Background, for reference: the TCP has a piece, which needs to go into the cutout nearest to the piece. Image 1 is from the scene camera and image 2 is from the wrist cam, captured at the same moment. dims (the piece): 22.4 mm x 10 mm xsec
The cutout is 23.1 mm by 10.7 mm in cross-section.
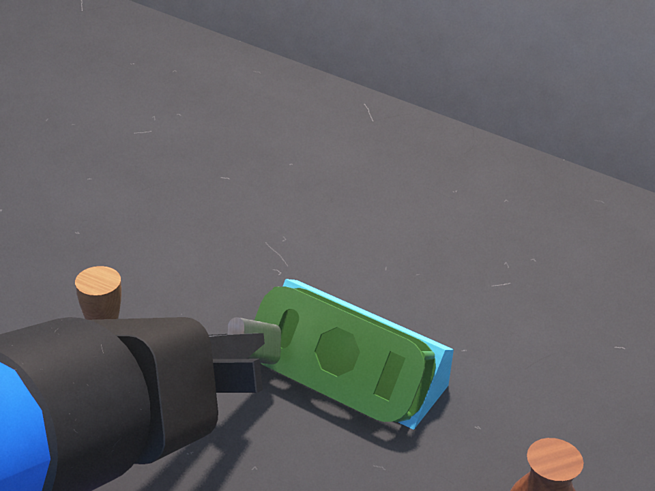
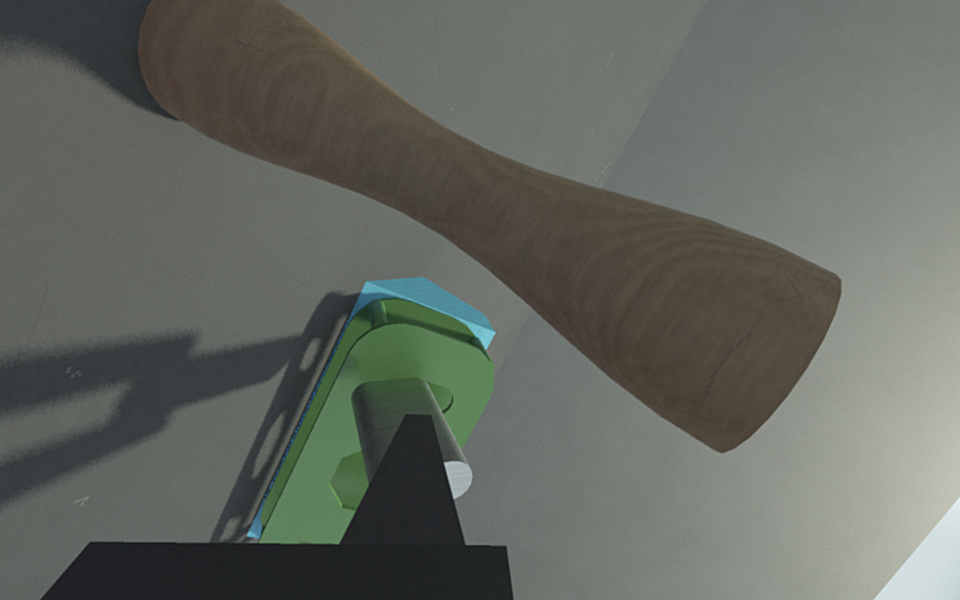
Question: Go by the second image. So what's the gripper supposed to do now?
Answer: Tilt the piece's tail end 5° left, pivoting on its tip. Turn it 24° clockwise, as seen from its tail end. Move the piece 8 mm right and 7 mm away from the camera. Then slide it straight in.
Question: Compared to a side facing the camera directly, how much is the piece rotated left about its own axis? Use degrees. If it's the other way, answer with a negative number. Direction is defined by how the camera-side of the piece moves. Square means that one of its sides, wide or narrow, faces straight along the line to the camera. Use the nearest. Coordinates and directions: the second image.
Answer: -17
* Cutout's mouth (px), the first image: [286, 328]
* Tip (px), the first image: [272, 344]
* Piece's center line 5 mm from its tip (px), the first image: [268, 343]
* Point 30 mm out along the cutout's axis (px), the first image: [262, 328]
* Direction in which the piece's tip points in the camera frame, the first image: [0.44, 0.15, 0.88]
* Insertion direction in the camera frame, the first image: [0.40, 0.07, 0.91]
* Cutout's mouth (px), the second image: [418, 395]
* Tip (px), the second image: [391, 395]
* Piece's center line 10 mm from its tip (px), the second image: [397, 413]
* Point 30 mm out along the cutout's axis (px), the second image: [433, 458]
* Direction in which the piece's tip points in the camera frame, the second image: [-0.32, -0.32, 0.89]
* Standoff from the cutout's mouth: 7 mm
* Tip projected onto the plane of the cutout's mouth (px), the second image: [389, 382]
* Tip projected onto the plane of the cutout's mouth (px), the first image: [278, 344]
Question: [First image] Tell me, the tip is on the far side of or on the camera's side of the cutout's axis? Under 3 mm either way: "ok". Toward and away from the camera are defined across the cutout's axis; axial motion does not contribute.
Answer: Far side
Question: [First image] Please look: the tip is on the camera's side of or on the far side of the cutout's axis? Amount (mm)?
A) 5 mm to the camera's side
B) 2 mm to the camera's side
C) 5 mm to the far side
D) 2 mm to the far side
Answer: C
